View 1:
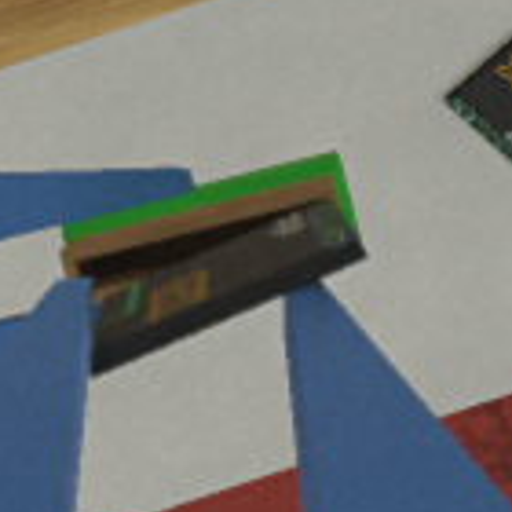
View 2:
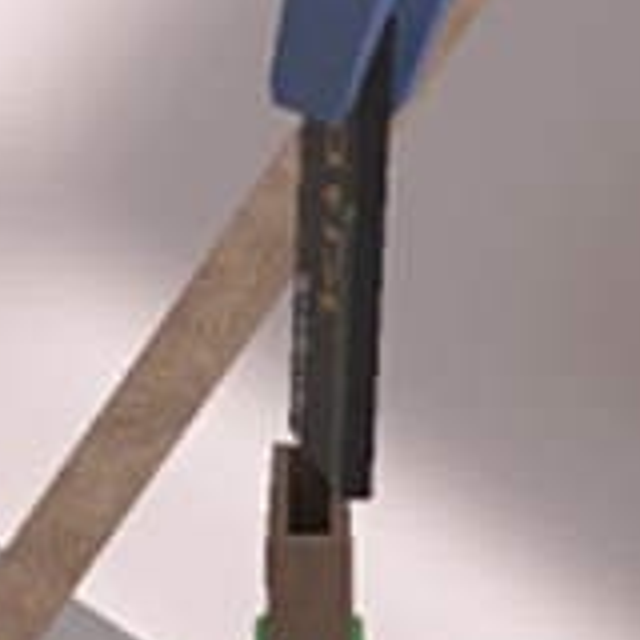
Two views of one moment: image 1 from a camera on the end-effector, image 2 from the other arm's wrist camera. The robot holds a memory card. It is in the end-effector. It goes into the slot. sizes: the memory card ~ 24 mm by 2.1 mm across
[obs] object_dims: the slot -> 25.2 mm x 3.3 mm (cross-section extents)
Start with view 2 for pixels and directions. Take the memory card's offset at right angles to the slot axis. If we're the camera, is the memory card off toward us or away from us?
away from us
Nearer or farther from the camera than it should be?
farther
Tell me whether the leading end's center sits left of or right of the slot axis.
right
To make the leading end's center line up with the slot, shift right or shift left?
left
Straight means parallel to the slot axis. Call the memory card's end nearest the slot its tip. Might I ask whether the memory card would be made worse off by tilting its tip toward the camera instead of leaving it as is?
Yes
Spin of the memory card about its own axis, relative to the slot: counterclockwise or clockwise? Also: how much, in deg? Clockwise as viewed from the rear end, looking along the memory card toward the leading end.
counterclockwise, 9°
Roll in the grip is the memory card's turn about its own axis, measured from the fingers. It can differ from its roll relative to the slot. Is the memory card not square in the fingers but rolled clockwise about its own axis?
no
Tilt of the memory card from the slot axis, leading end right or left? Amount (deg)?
left, 2°
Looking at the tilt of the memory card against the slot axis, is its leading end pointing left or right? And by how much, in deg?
left, 2°
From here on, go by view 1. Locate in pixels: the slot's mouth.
(203, 246)
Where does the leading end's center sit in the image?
(221, 256)
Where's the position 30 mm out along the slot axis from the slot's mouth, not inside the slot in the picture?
(185, 280)
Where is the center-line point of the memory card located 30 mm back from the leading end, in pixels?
(225, 303)
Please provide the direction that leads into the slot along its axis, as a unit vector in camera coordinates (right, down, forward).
[0.04, -0.04, 1.00]
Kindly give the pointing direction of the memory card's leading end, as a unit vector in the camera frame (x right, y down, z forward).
[0.00, -0.06, 1.00]
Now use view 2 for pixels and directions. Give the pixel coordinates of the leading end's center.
(327, 463)
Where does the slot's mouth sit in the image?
(309, 487)
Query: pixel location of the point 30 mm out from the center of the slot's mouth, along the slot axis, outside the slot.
(309, 64)
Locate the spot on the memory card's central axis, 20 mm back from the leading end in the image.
(338, 188)
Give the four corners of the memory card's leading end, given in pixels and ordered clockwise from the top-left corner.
(288, 431), (314, 431), (373, 501), (342, 501)
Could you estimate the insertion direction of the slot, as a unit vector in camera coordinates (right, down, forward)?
[0.00, 0.96, 0.30]
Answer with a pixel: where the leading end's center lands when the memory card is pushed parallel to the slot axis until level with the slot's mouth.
(327, 482)
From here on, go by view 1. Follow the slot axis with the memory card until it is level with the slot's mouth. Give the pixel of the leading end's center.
(221, 255)
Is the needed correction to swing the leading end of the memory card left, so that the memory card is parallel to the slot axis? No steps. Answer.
no
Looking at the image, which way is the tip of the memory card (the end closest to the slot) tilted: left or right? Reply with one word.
left
